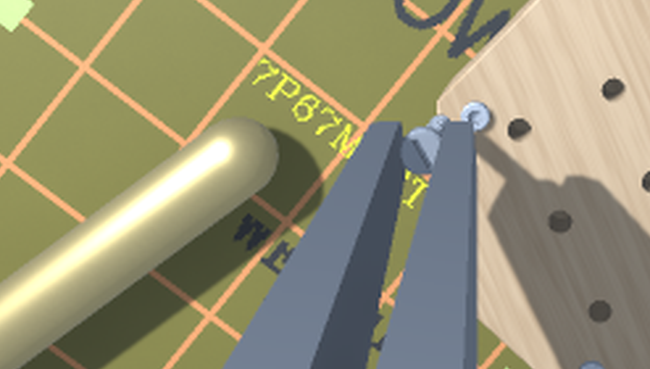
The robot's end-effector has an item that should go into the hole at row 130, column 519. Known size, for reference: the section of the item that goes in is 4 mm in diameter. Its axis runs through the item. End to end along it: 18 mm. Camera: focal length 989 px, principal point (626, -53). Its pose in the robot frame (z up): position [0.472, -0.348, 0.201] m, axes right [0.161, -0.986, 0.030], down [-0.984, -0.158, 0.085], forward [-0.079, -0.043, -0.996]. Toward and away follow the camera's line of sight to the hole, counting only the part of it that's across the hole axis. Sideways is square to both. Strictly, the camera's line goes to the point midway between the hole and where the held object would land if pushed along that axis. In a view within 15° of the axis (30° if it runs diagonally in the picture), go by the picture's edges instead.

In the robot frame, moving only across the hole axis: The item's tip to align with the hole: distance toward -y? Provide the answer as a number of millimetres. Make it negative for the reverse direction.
14

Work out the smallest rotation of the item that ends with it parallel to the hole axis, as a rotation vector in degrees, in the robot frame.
[1, -1, 0]

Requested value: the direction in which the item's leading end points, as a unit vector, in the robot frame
[-0.01, -0.01, -1.00]

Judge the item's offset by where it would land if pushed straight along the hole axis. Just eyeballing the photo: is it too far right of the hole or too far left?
It's too far left.
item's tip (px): (441, 125)
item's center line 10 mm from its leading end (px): (431, 140)
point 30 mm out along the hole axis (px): (504, 181)
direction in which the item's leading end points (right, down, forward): [-0.02, -0.07, 1.00]
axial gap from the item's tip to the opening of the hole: 7 mm
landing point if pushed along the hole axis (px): (447, 114)
